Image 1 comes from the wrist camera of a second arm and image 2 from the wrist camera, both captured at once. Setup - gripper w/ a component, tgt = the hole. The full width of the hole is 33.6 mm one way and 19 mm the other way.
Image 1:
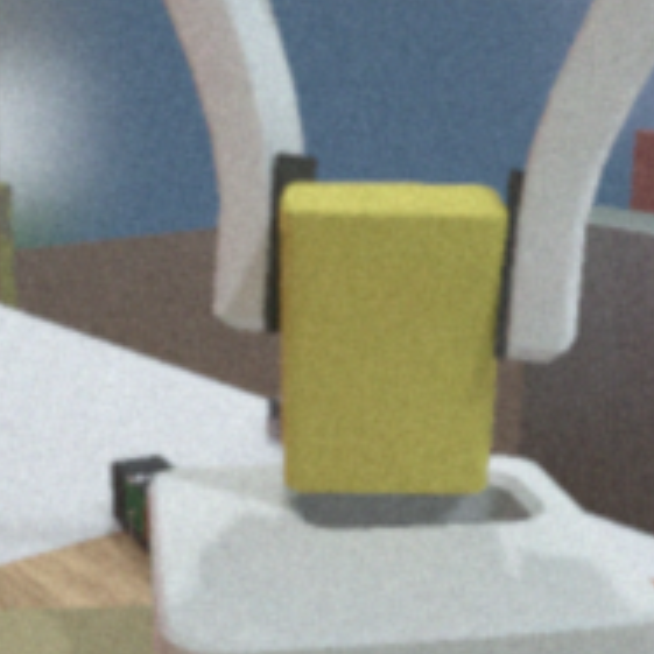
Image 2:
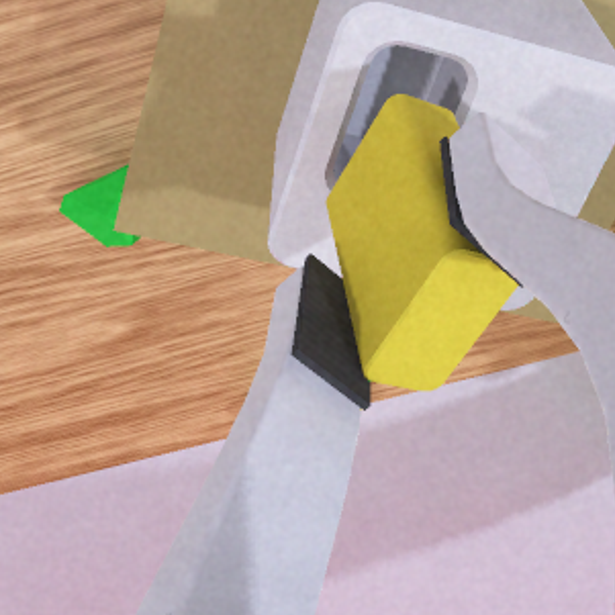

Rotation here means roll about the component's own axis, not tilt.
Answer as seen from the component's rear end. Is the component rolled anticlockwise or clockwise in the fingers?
Anticlockwise
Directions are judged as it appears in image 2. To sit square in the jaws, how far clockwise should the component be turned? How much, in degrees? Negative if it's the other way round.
17
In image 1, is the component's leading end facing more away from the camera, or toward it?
Away
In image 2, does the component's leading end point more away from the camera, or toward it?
Away
